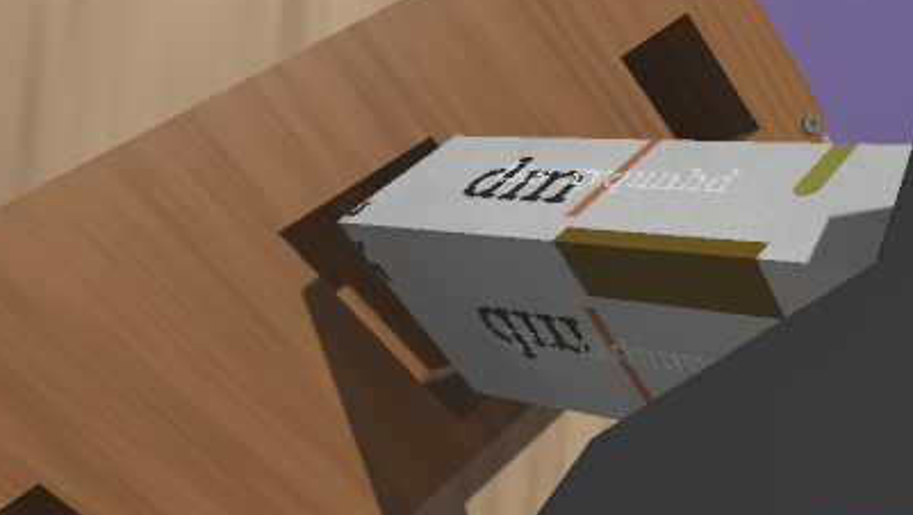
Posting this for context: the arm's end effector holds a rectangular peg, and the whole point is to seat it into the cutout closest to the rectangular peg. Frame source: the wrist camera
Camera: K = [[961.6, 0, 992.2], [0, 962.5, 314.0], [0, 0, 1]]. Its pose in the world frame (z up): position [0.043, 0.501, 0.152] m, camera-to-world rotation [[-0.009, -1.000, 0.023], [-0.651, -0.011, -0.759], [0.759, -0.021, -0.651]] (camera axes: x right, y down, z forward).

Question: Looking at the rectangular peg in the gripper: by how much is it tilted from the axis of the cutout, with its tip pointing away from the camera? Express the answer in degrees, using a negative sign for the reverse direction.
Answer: -13
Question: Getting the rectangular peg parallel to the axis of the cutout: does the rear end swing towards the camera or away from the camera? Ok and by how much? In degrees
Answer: 13° towards
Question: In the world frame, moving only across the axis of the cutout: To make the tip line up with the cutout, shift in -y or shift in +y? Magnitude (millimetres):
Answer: 0.5 mm -y
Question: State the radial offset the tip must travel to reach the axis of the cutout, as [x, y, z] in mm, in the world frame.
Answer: [-1.6, -0.5, 0.0]
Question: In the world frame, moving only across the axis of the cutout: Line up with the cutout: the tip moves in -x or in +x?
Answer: -x
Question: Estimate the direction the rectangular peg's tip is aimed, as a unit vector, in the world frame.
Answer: [0.11, 0.25, -0.96]
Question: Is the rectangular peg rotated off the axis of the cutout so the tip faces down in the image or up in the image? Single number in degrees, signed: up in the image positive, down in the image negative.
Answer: 9
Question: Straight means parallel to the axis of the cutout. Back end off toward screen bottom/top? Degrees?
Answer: Toward screen bottom, 9°
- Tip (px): (465, 267)
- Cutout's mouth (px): (445, 280)
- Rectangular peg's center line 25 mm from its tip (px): (582, 280)
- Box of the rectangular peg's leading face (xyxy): [336, 135, 567, 392]
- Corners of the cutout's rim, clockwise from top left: (277, 232), (431, 136), (581, 318), (460, 422)
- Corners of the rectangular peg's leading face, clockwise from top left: (336, 221), (455, 135), (567, 302), (475, 392)
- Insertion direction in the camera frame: [-0.76, 0.02, 0.65]
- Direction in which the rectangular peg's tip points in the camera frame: [-0.89, -0.09, 0.44]
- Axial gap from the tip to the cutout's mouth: 9.0 mm
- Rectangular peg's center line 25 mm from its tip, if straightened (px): (540, 256)
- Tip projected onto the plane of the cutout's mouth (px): (442, 270)
